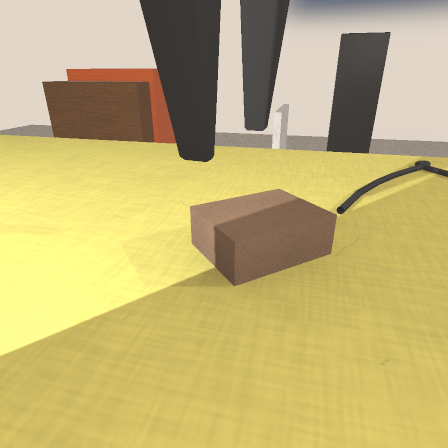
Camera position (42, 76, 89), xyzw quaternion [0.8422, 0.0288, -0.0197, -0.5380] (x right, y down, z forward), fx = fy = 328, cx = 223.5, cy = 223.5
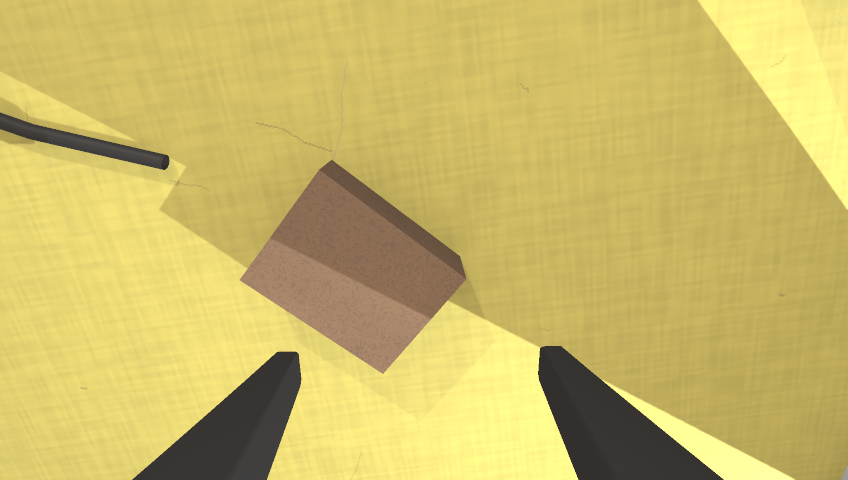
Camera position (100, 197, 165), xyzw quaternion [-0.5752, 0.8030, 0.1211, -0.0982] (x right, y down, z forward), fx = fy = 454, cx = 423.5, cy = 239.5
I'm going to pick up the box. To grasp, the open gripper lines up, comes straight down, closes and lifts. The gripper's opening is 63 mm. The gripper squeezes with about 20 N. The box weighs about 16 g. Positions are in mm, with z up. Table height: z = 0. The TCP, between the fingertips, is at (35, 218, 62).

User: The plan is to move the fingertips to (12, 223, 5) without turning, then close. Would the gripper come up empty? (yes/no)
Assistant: yes

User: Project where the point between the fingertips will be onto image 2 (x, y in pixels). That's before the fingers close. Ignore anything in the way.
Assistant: (425, 334)

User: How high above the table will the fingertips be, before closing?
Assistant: 5 mm
